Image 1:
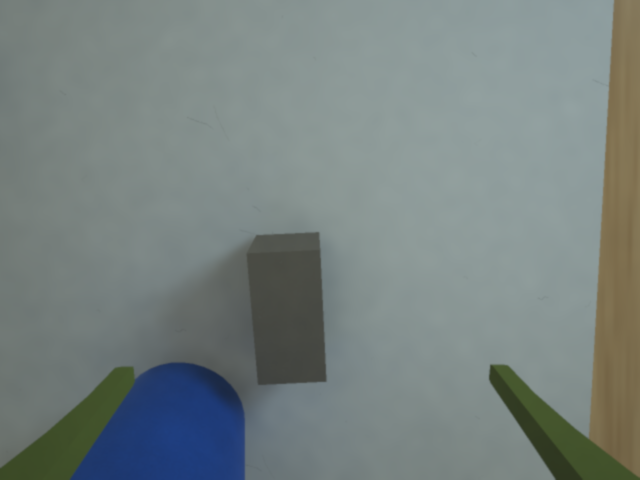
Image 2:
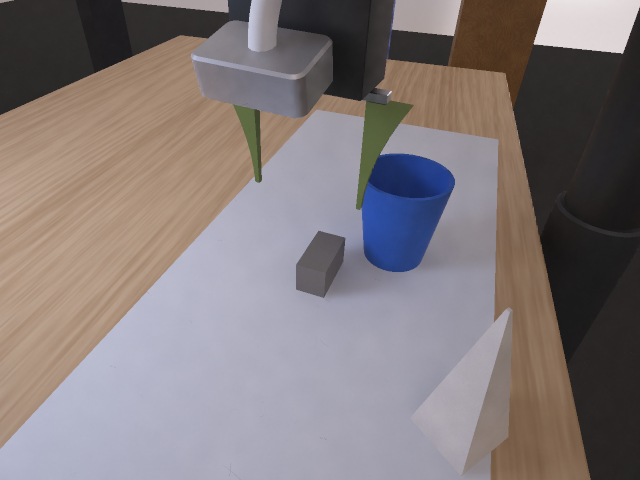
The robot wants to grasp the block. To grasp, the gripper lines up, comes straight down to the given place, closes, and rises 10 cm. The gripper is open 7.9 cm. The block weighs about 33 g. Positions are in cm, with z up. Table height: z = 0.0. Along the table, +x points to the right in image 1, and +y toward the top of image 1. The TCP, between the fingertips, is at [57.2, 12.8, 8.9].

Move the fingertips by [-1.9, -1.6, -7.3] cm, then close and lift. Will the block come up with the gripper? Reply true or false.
true

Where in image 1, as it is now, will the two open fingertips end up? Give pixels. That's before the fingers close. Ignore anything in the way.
[161, 313] and [367, 312]

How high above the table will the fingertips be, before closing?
1.6 cm

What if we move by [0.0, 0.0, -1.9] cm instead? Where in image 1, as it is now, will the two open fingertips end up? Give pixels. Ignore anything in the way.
[162, 335] and [462, 333]

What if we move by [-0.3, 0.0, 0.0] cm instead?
[118, 373] and [474, 371]

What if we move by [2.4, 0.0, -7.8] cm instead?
[271, 268] and [474, 268]
